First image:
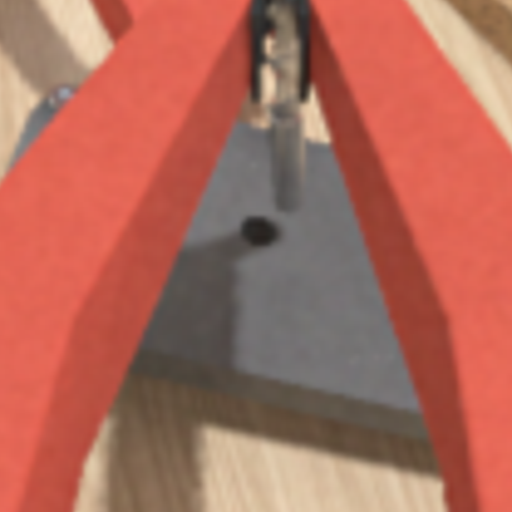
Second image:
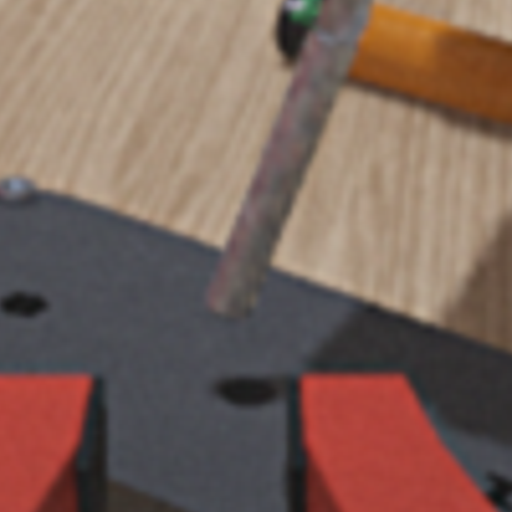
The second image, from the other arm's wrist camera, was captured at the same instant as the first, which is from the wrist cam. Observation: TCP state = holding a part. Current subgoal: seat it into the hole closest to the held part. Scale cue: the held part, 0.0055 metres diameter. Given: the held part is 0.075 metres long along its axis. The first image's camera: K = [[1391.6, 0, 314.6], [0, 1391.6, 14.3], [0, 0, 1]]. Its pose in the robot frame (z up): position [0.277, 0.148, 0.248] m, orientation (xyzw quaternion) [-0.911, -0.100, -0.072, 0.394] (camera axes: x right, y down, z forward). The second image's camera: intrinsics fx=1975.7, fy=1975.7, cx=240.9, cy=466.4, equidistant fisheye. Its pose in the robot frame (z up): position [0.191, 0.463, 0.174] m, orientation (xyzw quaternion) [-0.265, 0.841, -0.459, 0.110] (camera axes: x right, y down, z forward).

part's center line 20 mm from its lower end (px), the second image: [289, 151]
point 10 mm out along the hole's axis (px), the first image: [269, 195]
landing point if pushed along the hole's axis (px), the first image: [278, 233]
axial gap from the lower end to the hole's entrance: 9.6 mm
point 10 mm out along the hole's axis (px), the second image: [252, 316]
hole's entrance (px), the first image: [259, 231]
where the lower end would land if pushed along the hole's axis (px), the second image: [220, 384]

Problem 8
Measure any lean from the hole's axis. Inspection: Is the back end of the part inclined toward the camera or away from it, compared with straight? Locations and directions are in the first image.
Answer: The back end is inclined 17.7° toward the camera.
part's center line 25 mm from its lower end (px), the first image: [286, 134]
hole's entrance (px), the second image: [247, 392]
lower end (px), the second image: [225, 311]
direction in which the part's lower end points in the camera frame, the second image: [-0.35, 0.85, 0.39]

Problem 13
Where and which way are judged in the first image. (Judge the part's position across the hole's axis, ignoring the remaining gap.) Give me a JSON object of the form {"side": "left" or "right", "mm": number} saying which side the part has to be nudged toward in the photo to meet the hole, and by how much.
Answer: {"side": "left", "mm": 3.3}

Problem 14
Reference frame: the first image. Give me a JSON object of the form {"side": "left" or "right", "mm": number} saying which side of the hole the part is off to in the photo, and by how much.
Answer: {"side": "right", "mm": 3.3}
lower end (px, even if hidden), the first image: [289, 199]

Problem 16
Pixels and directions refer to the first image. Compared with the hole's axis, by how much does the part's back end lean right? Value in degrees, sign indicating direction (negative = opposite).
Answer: -8.1

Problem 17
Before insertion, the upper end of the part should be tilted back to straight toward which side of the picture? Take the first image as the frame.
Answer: Right

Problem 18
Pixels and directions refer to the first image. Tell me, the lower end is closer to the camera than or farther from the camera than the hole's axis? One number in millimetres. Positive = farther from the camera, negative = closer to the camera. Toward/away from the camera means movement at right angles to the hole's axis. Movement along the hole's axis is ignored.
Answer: 0.8
